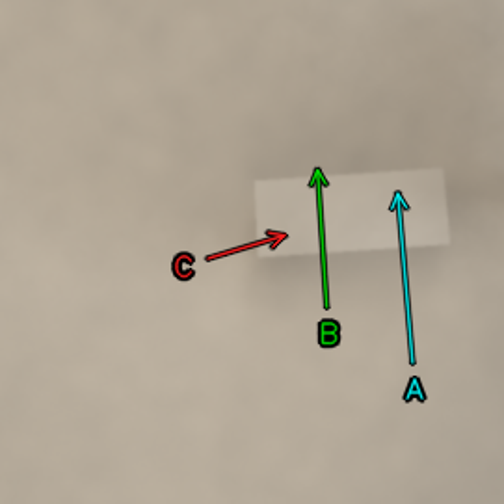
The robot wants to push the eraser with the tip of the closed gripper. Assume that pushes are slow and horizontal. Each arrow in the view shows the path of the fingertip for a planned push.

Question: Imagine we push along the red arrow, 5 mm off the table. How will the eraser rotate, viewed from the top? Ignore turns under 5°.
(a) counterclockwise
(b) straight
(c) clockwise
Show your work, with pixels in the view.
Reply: The push goes from (207, 258) to (284, 235).
In the view, it goes mostly right.
The center of mass is at (350, 213).
The push's line passes through the center of mass.
Pushing right, through the center of mass, slides it with almost no turn.
Answer: b
